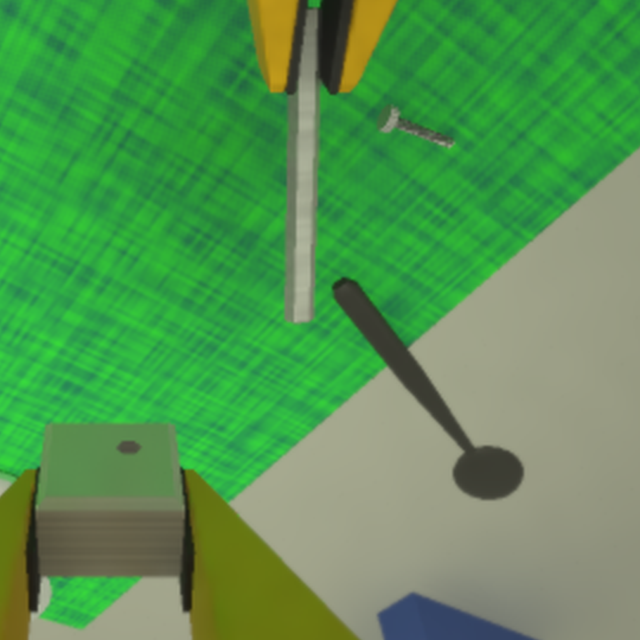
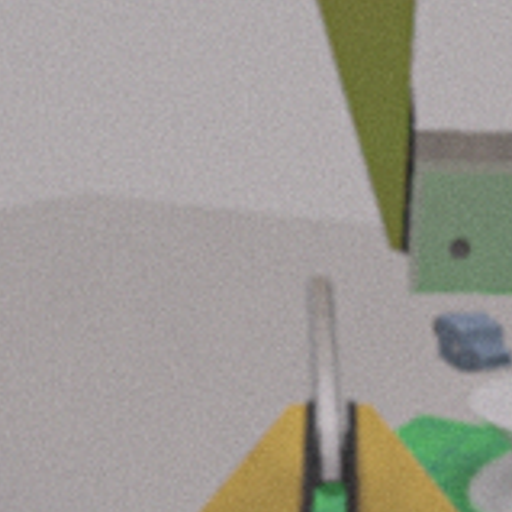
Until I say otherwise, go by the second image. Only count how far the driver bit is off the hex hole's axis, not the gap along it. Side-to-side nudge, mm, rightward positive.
24.1 mm

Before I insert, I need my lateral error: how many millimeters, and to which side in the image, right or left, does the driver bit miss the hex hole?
24.1 mm, left

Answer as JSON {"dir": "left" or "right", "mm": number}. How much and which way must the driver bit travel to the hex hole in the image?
{"dir": "right", "mm": 24.1}

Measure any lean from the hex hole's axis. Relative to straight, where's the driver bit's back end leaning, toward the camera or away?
It's leaning away from the camera.

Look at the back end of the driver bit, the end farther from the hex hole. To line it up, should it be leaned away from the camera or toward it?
Toward it

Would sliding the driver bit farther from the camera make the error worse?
No

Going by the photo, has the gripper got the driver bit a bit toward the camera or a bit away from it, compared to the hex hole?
A bit toward the camera, 9.7 mm.

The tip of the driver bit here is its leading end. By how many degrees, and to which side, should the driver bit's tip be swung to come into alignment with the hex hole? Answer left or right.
2 degrees, right

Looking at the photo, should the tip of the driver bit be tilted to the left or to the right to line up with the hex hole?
To the right.
